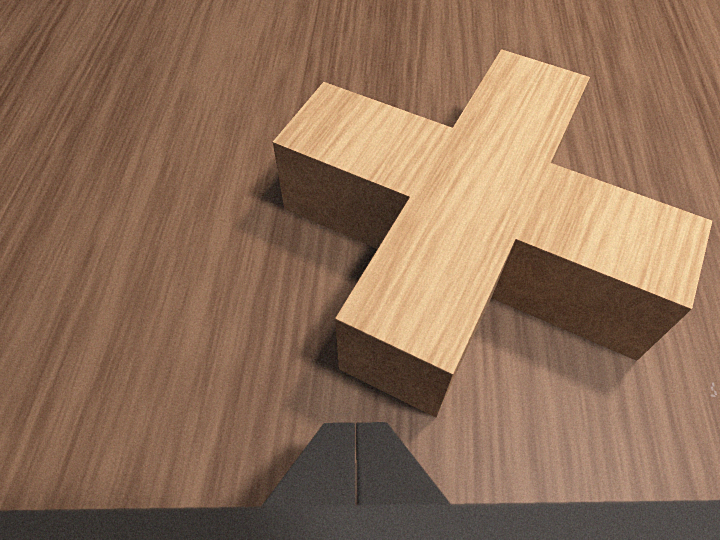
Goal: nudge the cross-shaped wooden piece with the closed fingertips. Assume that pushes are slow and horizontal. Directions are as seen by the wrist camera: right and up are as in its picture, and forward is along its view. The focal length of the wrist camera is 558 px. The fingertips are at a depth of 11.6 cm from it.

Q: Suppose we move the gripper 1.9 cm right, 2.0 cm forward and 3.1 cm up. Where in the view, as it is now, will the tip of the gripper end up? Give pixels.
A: (432, 280)

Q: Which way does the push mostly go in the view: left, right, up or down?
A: up

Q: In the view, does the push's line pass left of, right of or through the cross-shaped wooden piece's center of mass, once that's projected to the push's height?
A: Through it

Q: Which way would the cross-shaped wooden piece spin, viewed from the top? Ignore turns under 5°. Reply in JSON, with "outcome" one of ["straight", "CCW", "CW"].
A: {"outcome": "straight"}

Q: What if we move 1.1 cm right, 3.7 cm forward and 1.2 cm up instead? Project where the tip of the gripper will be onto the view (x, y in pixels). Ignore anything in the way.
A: (397, 347)
